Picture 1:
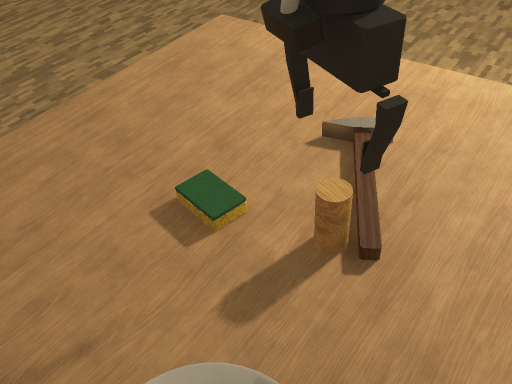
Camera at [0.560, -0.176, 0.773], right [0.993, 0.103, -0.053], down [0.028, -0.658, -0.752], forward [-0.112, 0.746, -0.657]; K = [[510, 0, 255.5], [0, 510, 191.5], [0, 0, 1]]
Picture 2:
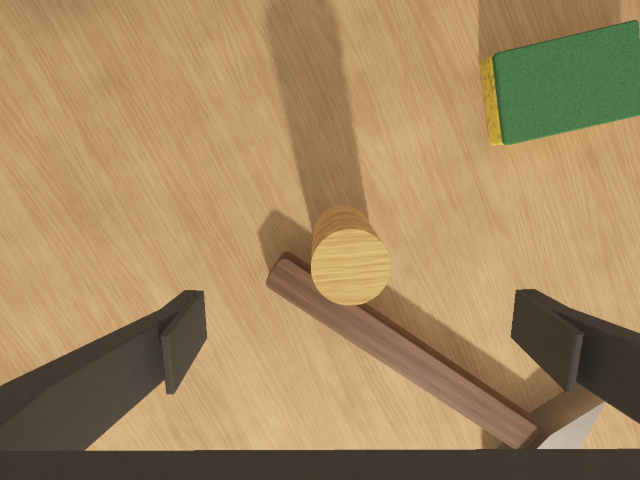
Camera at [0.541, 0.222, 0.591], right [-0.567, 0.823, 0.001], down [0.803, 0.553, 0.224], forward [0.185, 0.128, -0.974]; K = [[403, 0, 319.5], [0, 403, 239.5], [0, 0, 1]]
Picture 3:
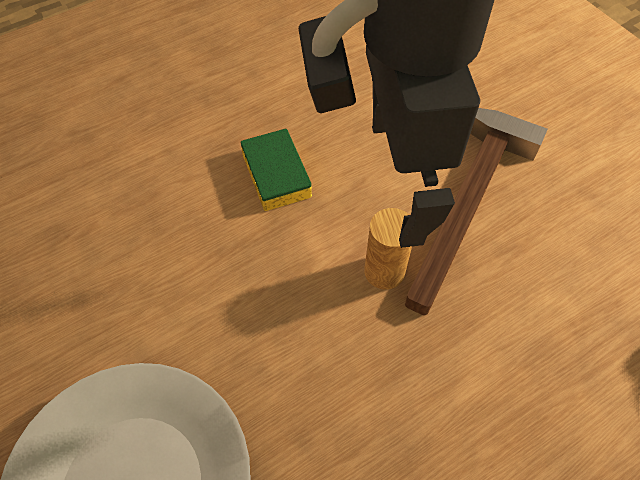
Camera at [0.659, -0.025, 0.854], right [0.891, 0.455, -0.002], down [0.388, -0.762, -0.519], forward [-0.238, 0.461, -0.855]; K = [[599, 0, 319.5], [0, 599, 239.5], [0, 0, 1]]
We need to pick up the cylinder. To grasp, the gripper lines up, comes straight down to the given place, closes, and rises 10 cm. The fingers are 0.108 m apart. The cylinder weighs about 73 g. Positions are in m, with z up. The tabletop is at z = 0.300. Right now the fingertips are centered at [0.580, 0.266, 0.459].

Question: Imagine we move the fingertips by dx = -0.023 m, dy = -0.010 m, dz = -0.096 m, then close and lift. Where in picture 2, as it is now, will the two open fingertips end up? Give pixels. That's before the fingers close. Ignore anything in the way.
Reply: [257, 206] and [446, 205]

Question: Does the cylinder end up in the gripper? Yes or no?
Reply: No

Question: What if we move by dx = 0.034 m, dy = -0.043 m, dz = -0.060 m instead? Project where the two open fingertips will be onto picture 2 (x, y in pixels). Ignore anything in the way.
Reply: [129, 273] and [346, 272]

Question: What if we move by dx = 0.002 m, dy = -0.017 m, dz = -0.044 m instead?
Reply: [198, 259] and [437, 258]

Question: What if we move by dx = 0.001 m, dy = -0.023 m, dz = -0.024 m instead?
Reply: [172, 263] and [440, 262]

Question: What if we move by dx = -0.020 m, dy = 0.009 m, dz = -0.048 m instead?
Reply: [274, 250] and [508, 249]
